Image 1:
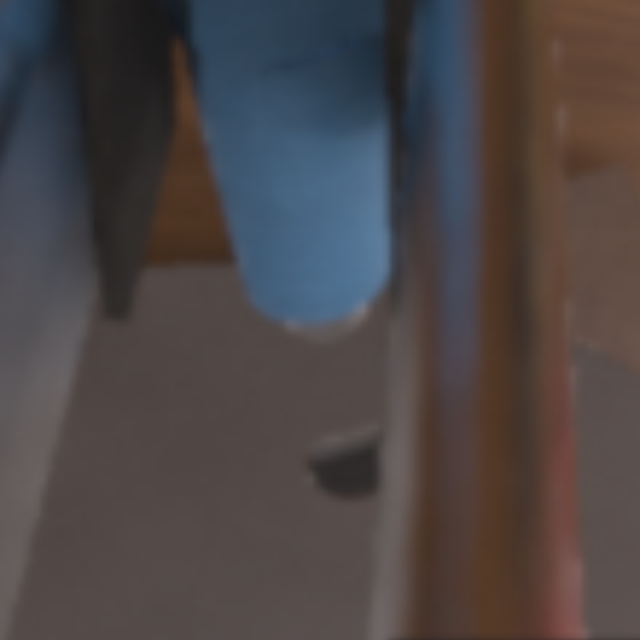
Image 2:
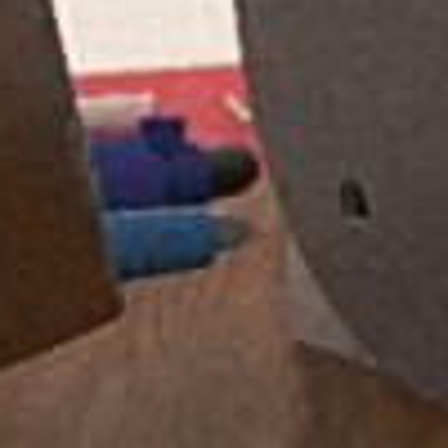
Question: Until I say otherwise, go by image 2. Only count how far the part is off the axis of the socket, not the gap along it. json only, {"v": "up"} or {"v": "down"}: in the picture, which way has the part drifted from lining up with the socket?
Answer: {"v": "down"}
